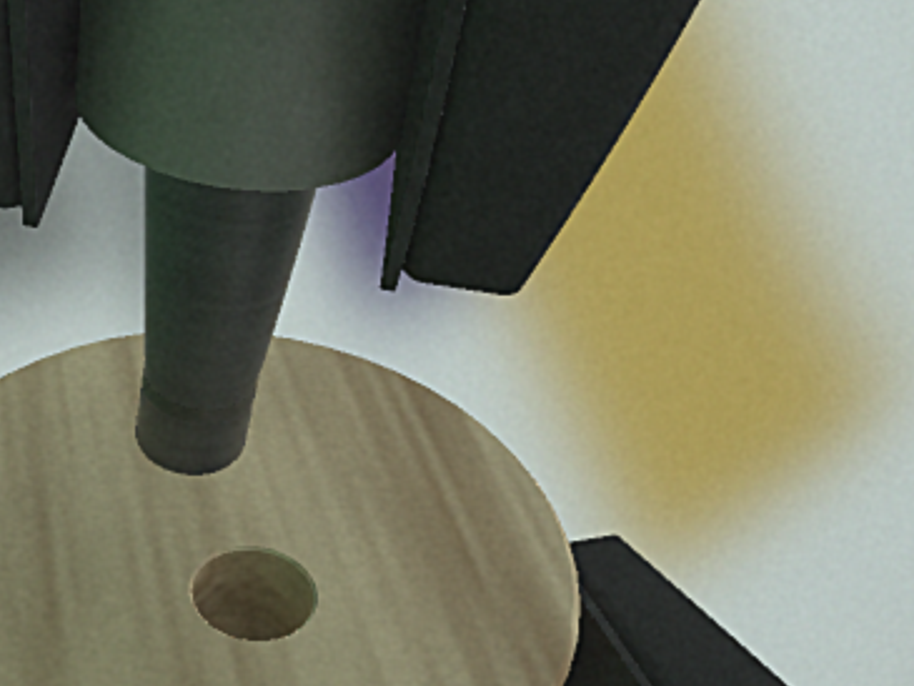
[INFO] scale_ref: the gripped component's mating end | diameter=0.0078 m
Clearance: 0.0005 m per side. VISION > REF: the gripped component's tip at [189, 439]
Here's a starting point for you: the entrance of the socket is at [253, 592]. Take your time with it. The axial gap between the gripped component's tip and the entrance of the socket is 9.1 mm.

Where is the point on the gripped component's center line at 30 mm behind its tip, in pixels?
[247, 45]
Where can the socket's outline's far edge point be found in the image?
[261, 549]
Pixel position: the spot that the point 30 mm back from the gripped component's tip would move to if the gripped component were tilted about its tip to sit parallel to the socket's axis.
[247, 45]
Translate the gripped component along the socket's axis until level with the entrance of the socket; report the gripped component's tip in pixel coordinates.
[173, 529]
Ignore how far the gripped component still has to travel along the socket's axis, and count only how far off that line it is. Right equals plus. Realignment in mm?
6.7 mm
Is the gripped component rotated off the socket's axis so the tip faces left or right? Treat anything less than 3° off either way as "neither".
neither
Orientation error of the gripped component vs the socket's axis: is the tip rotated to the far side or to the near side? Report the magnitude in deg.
0°
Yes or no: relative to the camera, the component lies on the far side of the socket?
Yes
